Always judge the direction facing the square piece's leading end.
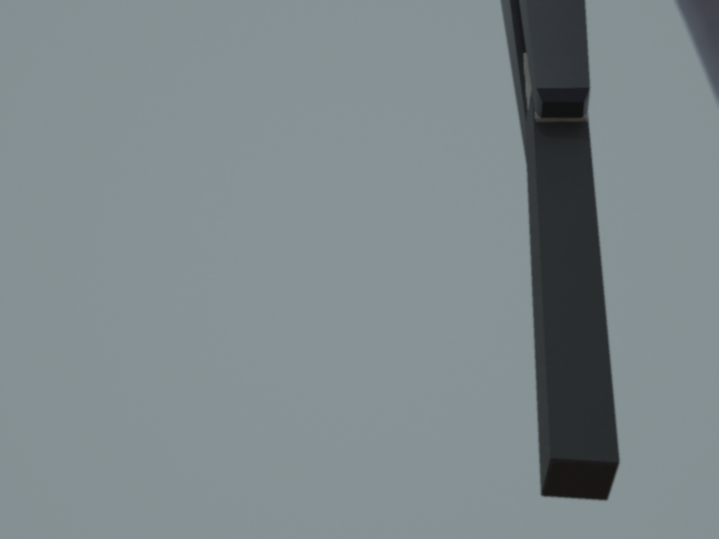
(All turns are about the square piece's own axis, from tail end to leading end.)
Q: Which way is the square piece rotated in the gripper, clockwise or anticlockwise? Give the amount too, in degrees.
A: Clockwise, 5°
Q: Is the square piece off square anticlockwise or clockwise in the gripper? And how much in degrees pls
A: Clockwise, 5°
